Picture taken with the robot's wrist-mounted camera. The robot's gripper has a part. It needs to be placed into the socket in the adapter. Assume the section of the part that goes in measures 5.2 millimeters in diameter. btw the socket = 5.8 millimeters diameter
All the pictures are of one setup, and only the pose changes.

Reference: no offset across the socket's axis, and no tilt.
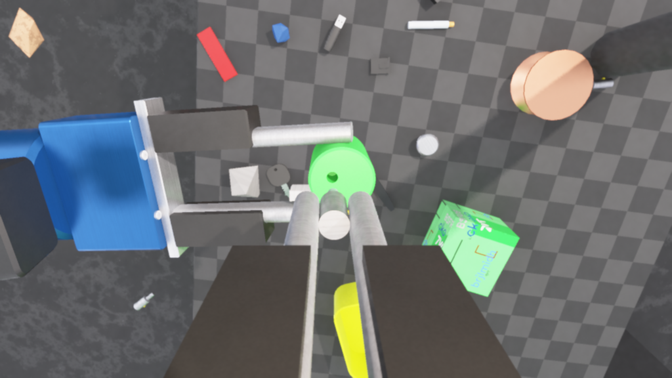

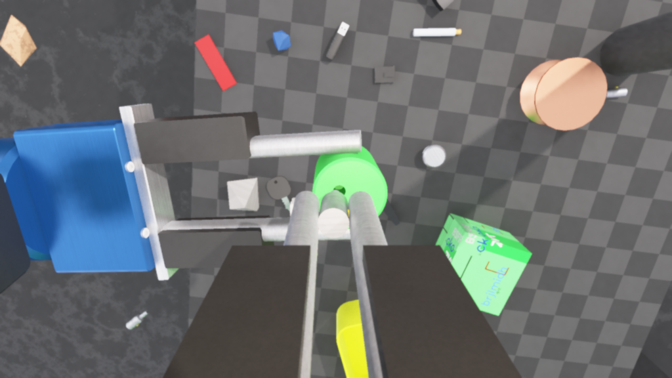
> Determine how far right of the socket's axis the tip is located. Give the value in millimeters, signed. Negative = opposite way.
-2

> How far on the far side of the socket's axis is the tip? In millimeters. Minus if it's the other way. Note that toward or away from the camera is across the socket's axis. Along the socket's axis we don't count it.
1

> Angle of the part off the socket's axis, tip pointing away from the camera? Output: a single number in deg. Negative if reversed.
1

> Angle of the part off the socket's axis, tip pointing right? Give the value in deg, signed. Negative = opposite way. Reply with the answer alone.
2
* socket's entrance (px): (339, 191)
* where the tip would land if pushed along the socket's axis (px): (334, 193)
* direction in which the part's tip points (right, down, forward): [0.01, -0.27, 0.96]
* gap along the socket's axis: 3 mm

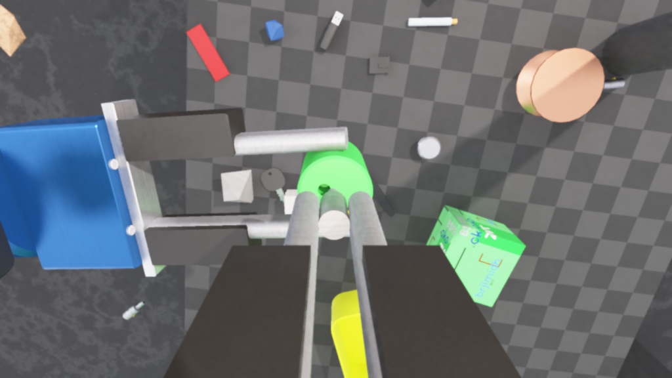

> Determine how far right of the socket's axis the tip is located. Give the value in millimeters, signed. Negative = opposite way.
4

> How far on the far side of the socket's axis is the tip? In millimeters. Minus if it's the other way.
1

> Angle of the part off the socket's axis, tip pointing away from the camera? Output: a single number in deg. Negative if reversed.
0

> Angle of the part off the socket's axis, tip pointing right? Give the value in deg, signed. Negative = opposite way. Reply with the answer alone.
0
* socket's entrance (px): (324, 189)
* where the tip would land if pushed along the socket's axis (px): (332, 191)
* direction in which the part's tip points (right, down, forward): [-0.02, -0.31, 0.95]
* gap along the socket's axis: 2 mm

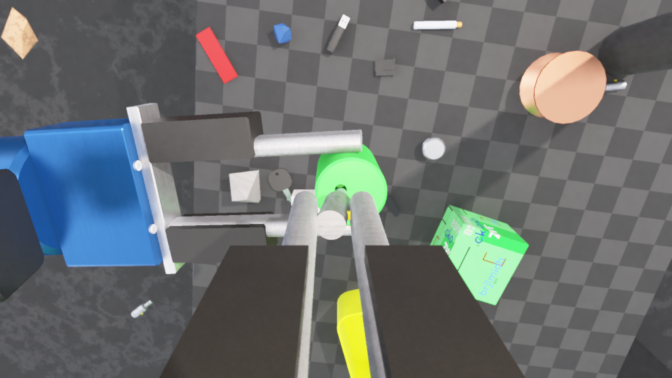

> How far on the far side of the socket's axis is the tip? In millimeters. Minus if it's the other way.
-2

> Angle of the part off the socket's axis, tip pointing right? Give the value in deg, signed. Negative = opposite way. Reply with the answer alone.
8
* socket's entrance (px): (340, 190)
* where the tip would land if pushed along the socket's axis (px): (340, 186)
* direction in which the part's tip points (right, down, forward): [0.12, -0.31, 0.94]
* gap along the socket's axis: 9 mm

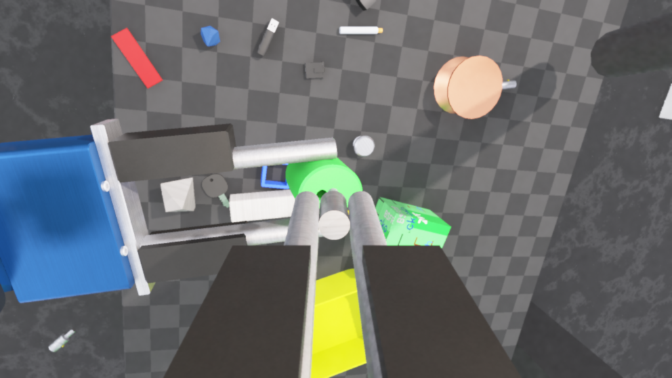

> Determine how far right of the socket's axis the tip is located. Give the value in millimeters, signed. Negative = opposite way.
0

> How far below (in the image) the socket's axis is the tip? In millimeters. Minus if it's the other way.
-8

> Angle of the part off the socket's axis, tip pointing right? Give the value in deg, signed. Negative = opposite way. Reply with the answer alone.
14
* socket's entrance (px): (321, 195)
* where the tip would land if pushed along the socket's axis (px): (321, 178)
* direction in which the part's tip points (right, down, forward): [-0.02, -0.31, 0.95]
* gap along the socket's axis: 22 mm
